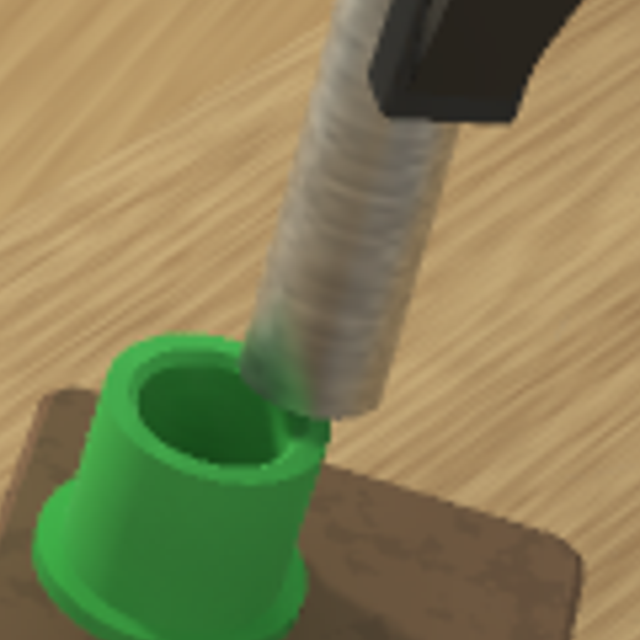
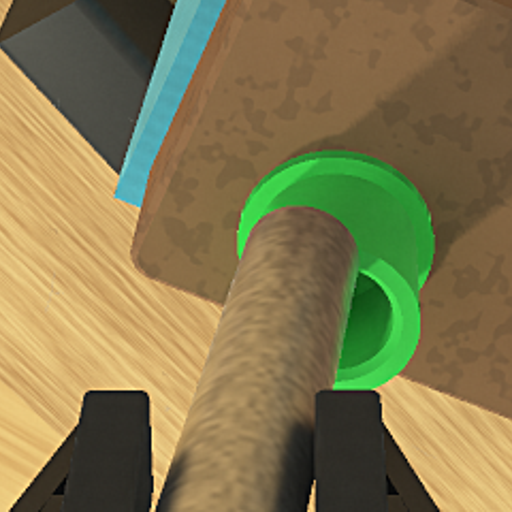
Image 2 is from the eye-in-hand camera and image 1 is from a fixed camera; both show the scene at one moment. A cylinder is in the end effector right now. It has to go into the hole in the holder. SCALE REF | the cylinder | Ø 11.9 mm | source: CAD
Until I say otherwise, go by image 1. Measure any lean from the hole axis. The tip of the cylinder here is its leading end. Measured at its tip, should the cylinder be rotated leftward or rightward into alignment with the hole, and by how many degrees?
Leftward, 2°

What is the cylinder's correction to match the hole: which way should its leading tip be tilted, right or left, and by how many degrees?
Left, 2 degrees

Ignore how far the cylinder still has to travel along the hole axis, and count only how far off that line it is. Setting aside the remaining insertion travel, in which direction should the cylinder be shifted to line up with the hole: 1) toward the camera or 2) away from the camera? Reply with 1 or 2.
1

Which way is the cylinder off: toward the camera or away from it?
Away from the camera, 6.3 mm.

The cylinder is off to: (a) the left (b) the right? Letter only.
b

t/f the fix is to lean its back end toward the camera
true

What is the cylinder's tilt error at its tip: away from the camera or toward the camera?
The tip is off by 6° toward the camera.

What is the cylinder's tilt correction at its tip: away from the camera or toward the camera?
The tip needs 6° away from the camera.
